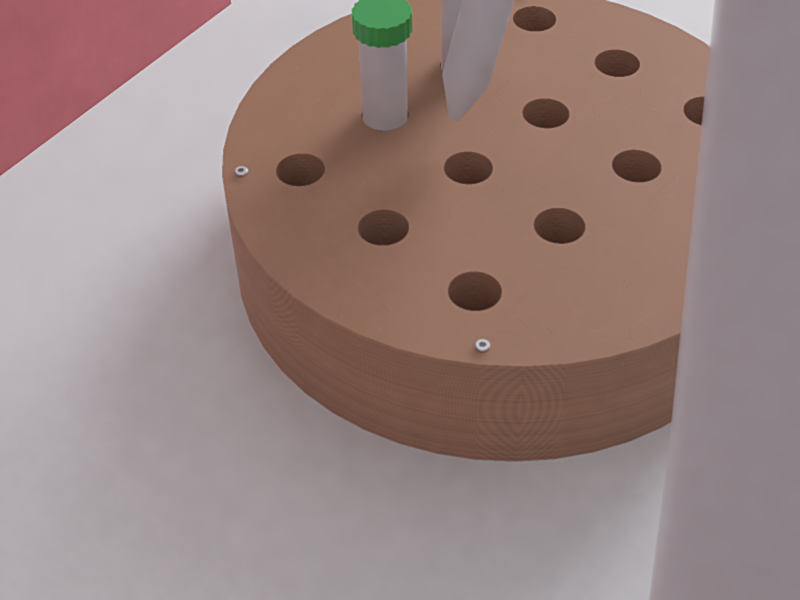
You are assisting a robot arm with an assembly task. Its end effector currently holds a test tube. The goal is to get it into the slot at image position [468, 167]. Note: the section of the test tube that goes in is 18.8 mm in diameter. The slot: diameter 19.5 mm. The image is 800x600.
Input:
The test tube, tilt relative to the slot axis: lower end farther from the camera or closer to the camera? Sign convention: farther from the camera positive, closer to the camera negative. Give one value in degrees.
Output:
-13
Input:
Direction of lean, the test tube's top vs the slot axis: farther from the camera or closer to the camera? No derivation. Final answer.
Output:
Farther
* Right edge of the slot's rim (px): (493, 168)
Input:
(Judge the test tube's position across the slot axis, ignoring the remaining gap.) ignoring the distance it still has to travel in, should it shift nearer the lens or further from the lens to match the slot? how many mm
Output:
nearer the lens, 15 mm
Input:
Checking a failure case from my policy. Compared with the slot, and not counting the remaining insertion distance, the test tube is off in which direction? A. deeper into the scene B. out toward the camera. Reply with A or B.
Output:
A
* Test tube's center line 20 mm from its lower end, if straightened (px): (455, 77)
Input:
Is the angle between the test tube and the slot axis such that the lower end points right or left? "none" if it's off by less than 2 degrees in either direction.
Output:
Left
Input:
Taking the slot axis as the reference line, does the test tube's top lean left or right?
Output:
Right
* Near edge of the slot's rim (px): (467, 184)
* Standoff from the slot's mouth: 12 mm
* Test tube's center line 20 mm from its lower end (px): (467, 72)
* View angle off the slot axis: 48 degrees
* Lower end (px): (454, 118)
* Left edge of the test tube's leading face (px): (449, 116)
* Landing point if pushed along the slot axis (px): (454, 141)
